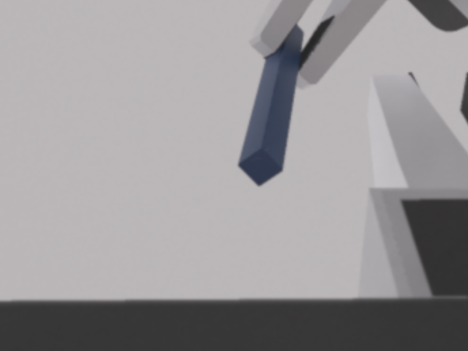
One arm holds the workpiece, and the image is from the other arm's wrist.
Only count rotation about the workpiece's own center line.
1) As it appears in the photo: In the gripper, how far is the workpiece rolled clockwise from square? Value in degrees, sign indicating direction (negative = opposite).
6
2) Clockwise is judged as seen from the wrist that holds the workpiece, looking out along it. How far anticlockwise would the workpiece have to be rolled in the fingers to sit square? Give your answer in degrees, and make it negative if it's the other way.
-6
